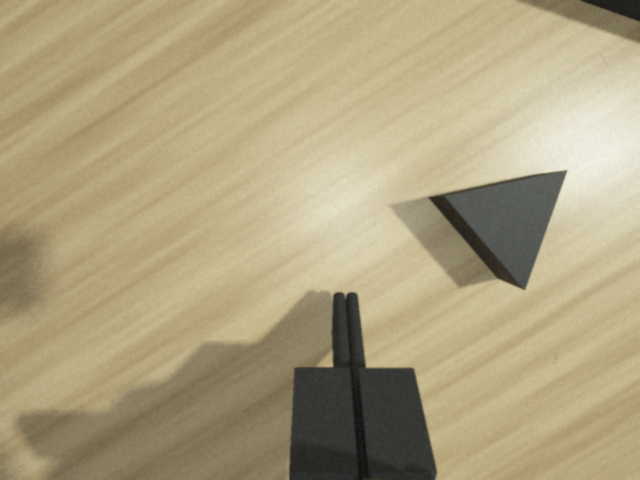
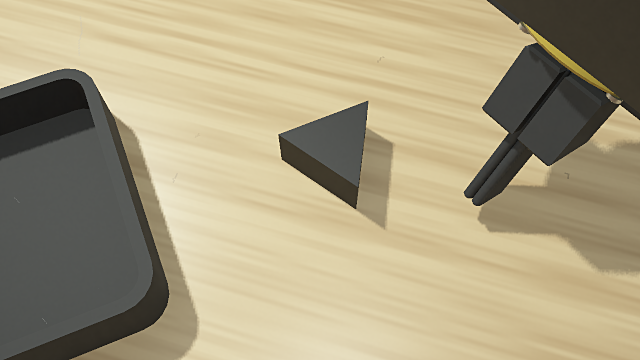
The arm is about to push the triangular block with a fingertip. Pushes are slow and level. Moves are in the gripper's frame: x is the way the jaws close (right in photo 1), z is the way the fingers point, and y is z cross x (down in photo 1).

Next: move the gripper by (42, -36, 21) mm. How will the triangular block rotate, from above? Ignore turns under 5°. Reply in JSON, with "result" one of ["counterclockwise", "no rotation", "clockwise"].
{"result": "clockwise"}
